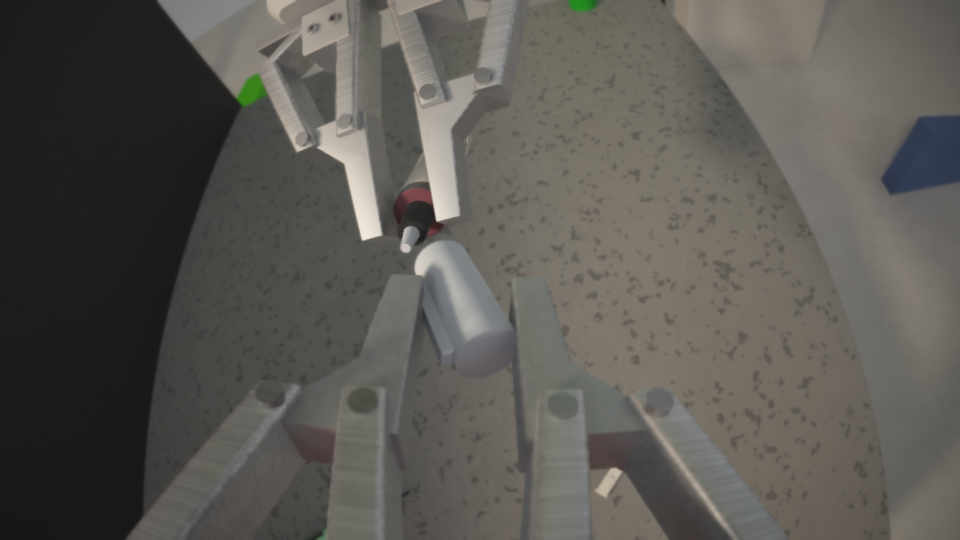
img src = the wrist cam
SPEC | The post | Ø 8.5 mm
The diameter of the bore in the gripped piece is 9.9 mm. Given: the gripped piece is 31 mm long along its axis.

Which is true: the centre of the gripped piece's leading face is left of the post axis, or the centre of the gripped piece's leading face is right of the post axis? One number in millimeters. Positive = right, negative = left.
9

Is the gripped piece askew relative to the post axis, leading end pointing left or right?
Left

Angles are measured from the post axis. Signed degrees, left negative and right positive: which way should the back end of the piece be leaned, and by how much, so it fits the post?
-24°

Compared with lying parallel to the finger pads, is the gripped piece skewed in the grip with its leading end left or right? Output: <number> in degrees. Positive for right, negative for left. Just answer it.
-21

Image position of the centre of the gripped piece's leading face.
(440, 263)

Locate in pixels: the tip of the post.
(405, 248)

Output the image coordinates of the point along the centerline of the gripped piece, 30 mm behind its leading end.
(487, 351)

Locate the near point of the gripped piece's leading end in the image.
(448, 239)

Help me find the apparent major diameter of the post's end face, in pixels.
10 px

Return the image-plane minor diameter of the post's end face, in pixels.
8 px

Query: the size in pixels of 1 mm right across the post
4.0

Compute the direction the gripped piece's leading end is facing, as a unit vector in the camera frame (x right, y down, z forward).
[-0.36, -0.57, 0.74]

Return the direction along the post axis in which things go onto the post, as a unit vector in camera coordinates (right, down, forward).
[0.07, -0.57, 0.82]

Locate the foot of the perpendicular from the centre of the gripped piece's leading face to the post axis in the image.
(403, 254)

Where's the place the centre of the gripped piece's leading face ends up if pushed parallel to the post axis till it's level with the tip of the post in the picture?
(442, 256)

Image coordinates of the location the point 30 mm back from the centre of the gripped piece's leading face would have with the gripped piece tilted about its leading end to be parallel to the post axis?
(417, 354)
